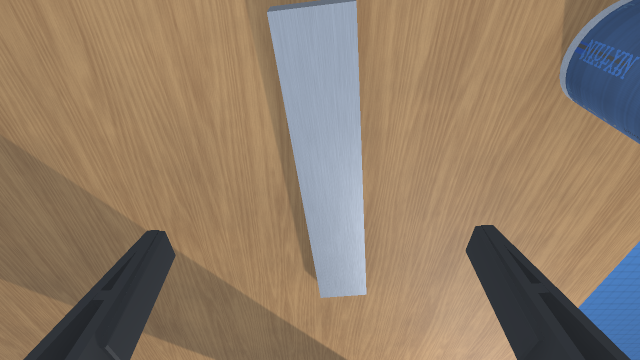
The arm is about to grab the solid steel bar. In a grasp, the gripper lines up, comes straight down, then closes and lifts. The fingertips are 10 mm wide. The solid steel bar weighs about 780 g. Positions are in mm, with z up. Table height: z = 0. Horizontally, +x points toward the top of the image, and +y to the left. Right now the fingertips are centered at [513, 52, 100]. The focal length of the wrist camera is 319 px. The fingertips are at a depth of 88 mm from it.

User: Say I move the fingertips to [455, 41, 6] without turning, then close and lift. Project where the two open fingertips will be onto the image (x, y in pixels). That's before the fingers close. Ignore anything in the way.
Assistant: [270, 190] and [402, 188]

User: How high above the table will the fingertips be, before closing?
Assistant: 6 mm

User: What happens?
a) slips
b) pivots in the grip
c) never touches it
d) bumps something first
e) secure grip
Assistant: e
